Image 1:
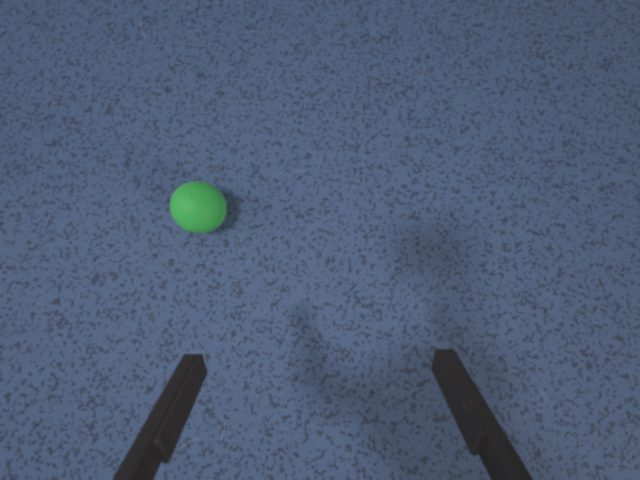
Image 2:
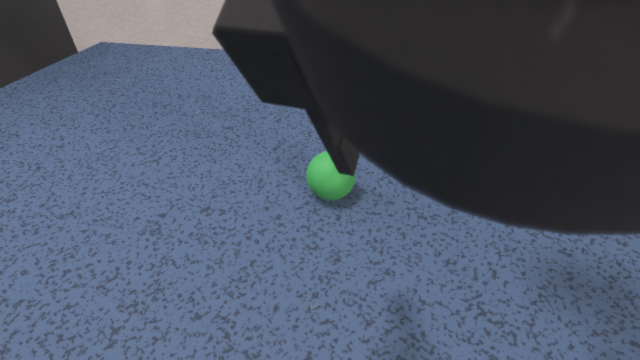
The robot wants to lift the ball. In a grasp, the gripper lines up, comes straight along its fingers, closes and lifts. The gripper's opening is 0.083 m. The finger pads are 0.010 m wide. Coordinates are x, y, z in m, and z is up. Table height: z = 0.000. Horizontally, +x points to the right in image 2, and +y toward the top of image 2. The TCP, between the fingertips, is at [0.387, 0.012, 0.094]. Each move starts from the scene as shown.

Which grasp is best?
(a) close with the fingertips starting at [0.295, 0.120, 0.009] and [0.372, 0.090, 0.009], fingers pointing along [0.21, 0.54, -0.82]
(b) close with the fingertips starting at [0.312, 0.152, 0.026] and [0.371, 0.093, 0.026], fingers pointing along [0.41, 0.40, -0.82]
(b)

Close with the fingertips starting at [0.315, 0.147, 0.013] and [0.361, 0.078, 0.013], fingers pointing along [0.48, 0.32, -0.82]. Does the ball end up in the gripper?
Yes.

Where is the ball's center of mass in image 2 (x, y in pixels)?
[330, 175]

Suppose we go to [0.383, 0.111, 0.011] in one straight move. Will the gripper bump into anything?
Yes.

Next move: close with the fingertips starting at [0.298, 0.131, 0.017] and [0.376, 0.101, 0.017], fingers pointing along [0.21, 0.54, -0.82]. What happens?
It's held firmly, and lifts cleanly.

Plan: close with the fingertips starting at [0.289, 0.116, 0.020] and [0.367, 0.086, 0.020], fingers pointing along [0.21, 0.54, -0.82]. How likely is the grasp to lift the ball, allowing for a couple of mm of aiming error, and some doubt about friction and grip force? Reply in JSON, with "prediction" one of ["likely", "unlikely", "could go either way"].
{"prediction": "unlikely"}

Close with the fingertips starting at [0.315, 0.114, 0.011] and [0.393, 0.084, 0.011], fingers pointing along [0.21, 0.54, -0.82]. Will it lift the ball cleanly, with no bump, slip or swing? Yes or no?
No

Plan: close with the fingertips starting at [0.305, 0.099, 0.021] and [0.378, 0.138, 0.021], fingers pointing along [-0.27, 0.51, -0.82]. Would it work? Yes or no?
Yes

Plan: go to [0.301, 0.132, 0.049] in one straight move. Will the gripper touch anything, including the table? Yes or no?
No

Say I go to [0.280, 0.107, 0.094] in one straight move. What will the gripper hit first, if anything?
Nothing

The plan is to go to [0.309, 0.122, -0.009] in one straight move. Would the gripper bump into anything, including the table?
Yes
